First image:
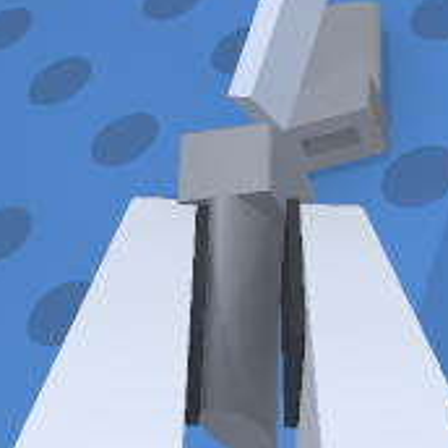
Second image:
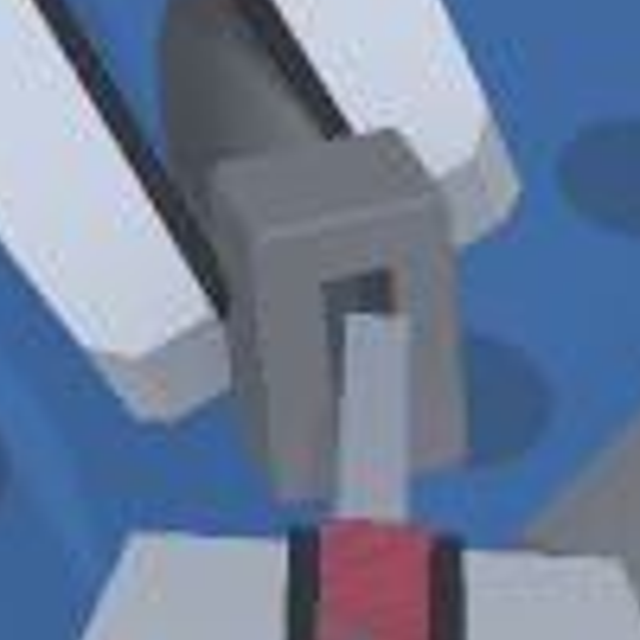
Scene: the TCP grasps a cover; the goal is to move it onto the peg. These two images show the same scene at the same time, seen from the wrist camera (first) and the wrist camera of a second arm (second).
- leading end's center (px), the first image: (248, 159)
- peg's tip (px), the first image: (257, 113)
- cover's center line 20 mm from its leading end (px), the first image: (243, 331)
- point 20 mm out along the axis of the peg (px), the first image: (202, 282)
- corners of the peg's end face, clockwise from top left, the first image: (227, 95), (250, 97), (285, 131), (263, 129)
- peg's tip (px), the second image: (371, 392)
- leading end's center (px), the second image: (363, 354)
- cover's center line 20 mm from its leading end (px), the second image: (258, 183)
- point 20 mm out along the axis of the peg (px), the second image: (374, 214)
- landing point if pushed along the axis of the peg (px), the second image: (362, 404)
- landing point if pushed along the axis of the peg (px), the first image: (262, 116)

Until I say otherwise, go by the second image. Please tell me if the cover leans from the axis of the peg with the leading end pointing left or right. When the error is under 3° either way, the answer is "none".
right

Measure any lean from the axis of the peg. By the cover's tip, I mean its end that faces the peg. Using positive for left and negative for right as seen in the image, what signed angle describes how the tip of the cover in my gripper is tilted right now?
-17.6°

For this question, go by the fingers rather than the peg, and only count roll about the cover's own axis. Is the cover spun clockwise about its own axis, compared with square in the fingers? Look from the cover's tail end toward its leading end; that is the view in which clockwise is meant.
no

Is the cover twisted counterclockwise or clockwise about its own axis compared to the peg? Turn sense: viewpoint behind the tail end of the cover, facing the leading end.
clockwise

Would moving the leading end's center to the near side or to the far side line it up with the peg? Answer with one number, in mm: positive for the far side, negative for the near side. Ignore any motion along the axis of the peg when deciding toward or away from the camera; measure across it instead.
-1

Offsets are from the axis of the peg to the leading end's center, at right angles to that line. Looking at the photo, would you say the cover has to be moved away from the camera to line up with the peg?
No

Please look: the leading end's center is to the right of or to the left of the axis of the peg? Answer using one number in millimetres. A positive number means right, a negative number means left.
0

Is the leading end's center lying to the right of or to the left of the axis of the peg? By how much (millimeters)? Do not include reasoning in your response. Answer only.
0 mm

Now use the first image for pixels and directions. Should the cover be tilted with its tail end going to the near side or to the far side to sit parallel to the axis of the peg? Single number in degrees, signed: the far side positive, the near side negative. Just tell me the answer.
10.3

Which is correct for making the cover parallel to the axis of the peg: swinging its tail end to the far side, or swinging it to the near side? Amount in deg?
10.3° to the far side
